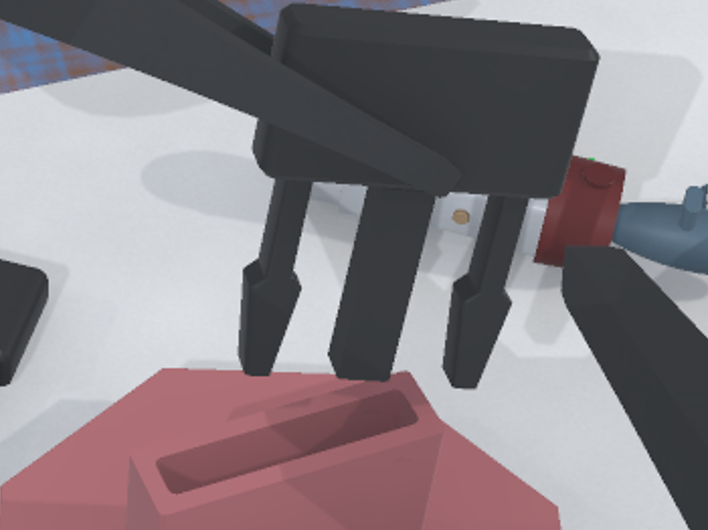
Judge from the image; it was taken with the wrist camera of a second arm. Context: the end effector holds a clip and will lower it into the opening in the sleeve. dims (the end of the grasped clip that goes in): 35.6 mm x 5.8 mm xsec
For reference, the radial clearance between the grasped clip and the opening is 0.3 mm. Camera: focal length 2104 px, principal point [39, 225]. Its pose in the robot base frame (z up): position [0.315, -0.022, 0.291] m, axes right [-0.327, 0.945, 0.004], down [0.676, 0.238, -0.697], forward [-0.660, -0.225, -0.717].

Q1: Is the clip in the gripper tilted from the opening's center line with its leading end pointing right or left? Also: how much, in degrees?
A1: Left, 4 deg

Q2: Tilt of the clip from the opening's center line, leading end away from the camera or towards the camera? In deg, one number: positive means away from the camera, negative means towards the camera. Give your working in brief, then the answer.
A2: Leading end at [357, 370]
50 mm back along its center line: [441, 28]
If it were straight, that would be at [405, 92]
The difference has a component of 86.0 px away from the camera
At about 5.46 px/mm, that's 86.0 / 5.46 = 15.8 mm
Its upper end leans asin(15.8 / 50) = 18° that way, so its leading end points towards the camera
Answer: -18

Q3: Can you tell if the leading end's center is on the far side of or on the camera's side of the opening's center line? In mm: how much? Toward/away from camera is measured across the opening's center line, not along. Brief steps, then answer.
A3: Leading end at [357, 370], opening at [288, 440]
Gap along the axis ≈ 5.1 mm
Pushed straight in, it lands at [353, 395]
Its miss has a component of 55.5 px away from the camera
Scale that way ≈ 5.76 px/mm
Offset = 55.5 / 5.76 = 9.6 mm
Answer: Far side, 9.6 mm

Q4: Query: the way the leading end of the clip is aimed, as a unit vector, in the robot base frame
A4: [0.32, -0.03, -0.95]

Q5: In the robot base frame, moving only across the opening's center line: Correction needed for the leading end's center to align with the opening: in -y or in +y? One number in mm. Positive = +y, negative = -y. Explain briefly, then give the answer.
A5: Move right ≈ -7.5 mm, along [-0.12, 0.99, 0.00]
Move away from the camera ≈ -9.6 mm, along [-0.99, -0.12, 0.00]
y: -7.5 × 0.99 + -9.6 × -0.12 = -6.3 mm
Answer: -6.3

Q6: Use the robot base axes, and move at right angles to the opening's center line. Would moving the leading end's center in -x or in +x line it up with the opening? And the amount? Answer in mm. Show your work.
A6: Move right ≈ -7.5 mm, along [-0.12, 0.99, 0.00]
Move away from the camera ≈ -9.6 mm, along [-0.99, -0.12, 0.00]
x: -7.5 × -0.12 + -9.6 × -0.99 = 10.4 mm
Answer: +x, 10.4 mm

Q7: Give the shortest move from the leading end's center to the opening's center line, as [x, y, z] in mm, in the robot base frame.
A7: [10.5, -6.3, 0.0]

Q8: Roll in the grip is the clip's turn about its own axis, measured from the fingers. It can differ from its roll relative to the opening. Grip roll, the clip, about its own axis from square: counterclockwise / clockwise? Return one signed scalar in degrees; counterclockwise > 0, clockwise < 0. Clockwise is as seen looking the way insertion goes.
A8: -16

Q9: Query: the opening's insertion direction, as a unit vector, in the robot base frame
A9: [0.00, 0.00, -1.00]

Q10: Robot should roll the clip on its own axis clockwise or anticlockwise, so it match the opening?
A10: anticlockwise

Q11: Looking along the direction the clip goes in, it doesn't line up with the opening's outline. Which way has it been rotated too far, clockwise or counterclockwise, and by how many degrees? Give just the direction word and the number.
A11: clockwise 16
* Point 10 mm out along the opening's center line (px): [295, 392]
